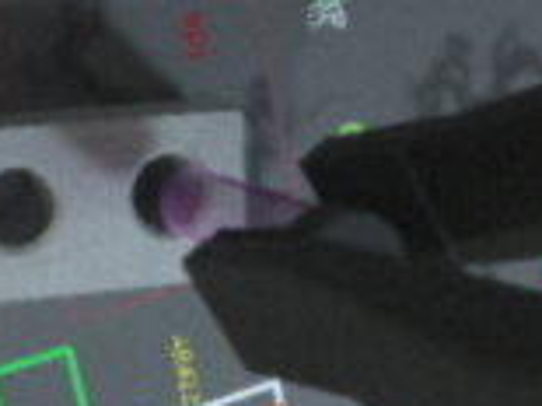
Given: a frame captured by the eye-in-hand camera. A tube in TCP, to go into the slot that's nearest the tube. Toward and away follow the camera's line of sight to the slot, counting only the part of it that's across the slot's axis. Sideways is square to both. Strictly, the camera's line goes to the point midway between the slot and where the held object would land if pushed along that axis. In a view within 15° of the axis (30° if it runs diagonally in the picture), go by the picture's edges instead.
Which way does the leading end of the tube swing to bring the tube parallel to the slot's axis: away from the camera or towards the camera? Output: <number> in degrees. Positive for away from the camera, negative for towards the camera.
0
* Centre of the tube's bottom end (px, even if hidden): (193, 201)
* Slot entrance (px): (170, 194)
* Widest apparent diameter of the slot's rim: 79 px
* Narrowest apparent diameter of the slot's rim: 72 px
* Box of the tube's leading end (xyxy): [162, 169, 223, 234]
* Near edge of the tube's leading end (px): (165, 189)
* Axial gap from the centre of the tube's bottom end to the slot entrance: 8.9 mm
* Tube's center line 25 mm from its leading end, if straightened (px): (245, 224)
